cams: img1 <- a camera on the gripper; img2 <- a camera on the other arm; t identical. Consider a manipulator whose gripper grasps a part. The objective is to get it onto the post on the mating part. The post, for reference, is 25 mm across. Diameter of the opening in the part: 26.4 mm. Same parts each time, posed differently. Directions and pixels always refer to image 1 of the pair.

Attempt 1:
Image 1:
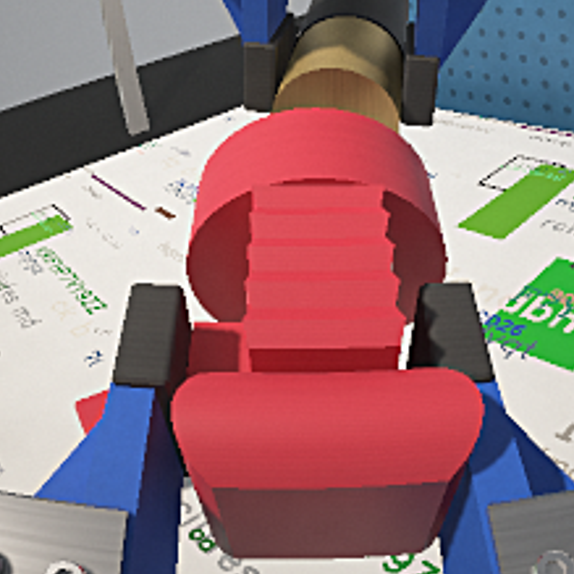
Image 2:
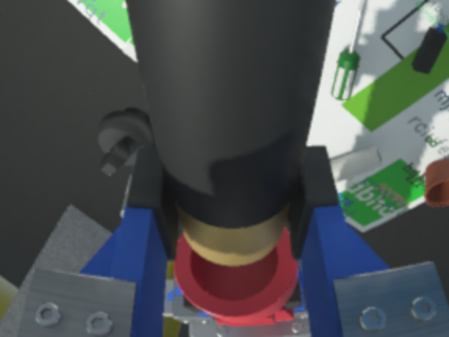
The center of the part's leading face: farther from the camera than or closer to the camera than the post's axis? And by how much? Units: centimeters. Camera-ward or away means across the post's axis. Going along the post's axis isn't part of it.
closer, 0.21 cm
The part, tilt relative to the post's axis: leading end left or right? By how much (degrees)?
left, 10°
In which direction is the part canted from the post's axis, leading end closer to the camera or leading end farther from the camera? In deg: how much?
closer, 2°
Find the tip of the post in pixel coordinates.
[334, 125]

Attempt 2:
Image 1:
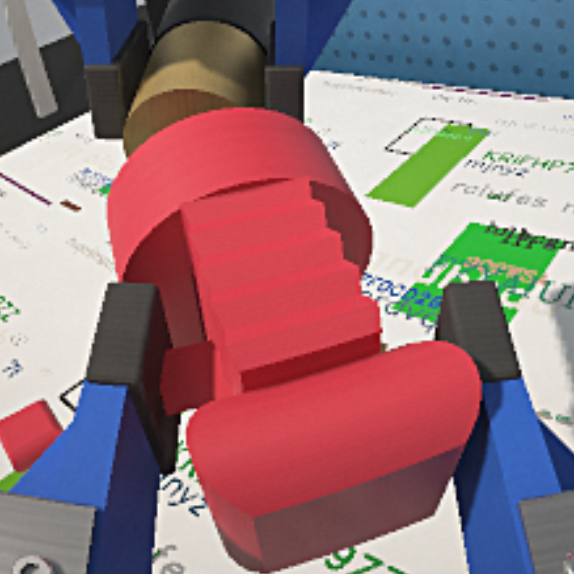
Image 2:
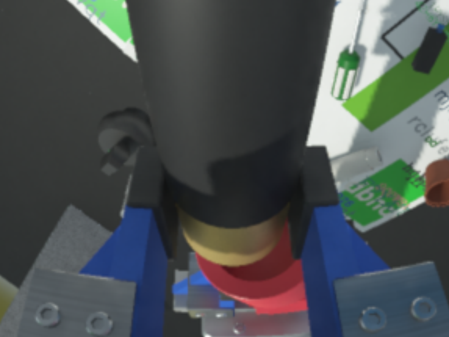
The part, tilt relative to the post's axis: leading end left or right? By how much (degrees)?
left, 19°
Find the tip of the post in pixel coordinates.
[193, 150]

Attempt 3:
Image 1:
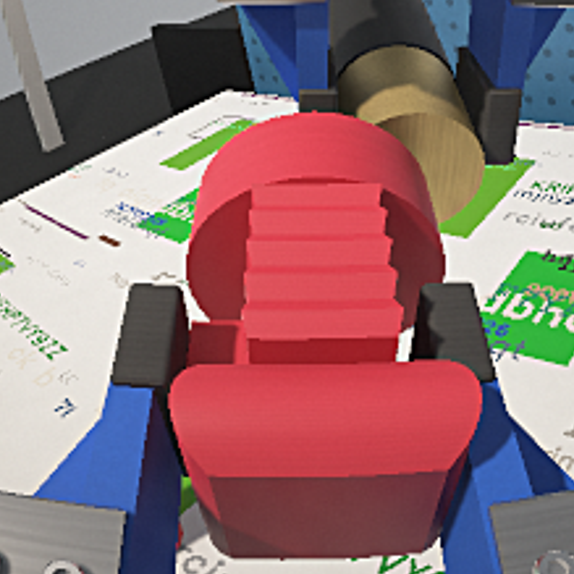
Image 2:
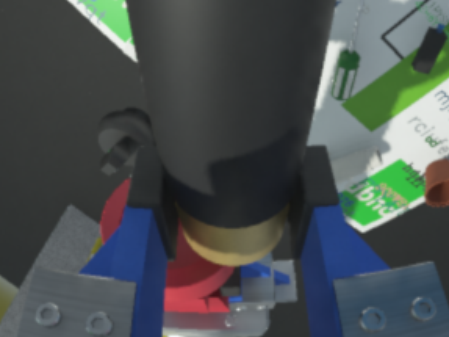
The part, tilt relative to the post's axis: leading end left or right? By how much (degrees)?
0°
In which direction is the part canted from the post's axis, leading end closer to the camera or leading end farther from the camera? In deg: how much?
0°
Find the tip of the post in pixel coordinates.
[412, 175]
